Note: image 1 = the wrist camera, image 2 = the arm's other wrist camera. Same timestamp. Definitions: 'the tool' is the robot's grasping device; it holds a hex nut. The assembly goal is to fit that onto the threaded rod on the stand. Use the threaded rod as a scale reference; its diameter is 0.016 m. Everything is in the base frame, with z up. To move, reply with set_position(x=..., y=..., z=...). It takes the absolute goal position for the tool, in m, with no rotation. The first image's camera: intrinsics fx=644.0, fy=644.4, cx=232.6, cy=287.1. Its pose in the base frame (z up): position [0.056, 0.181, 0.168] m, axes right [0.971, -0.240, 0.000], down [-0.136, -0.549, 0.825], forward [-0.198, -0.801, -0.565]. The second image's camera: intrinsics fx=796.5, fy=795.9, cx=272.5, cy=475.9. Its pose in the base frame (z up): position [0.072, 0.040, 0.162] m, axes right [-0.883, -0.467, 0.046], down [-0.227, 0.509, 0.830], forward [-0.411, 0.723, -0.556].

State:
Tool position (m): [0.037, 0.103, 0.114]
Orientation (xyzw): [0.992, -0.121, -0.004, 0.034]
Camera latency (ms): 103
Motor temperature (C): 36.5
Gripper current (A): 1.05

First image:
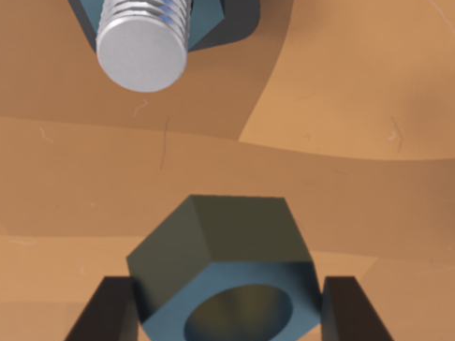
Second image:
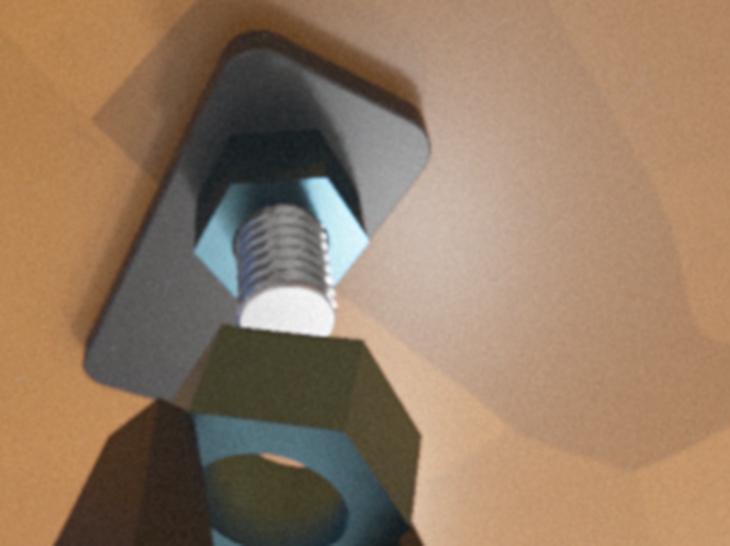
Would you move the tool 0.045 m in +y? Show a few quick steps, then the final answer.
Now at [0.037, 0.103, 0.114]
Move by [0.000, 0.045, 0.000]
x: 0.037 + 0.000 = 0.037
y: 0.103 + 0.045 = 0.148
z: 0.114 + 0.000 = 0.114
Answer: set_position(x=0.037, y=0.148, z=0.114)
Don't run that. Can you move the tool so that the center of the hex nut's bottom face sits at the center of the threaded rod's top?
set_position(x=0.027, y=0.119, z=0.081)
